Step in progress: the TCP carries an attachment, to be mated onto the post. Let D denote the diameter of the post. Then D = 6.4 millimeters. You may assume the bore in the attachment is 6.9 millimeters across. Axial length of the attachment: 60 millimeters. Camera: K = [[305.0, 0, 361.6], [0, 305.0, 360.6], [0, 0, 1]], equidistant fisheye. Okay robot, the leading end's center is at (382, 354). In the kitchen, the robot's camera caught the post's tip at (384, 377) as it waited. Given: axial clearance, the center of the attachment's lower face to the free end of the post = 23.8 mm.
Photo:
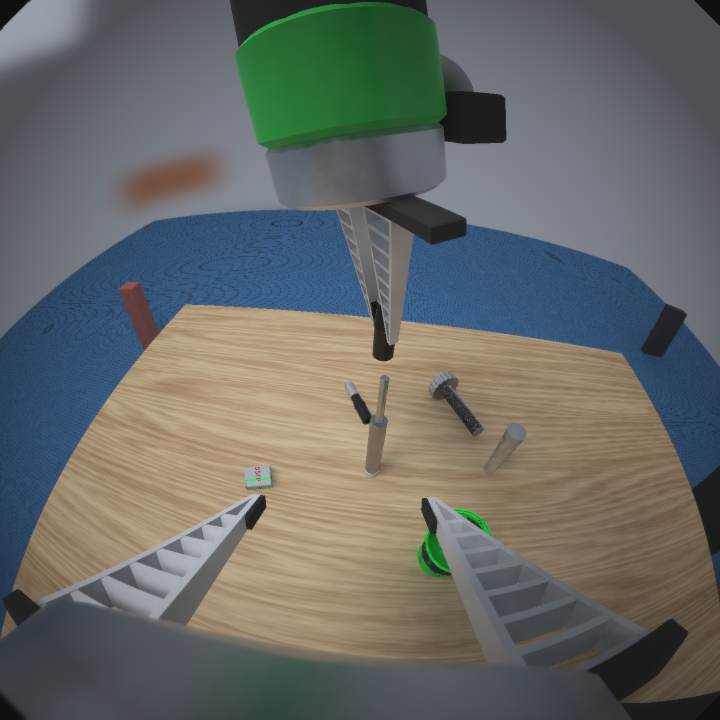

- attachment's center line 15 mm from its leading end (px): (384, 335)
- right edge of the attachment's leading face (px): (393, 355)
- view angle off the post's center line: 45.1 degrees
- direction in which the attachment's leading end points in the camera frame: [-0.04, 0.73, 0.68]
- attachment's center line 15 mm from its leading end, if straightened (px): (385, 335)
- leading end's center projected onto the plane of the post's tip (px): (379, 381)
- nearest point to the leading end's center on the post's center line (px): (388, 351)
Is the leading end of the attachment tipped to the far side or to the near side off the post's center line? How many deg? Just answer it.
far side, 0.7 degrees
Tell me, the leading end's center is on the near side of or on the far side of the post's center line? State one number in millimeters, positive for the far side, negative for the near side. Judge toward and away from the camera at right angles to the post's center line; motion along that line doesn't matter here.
-4
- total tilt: 0.7 degrees
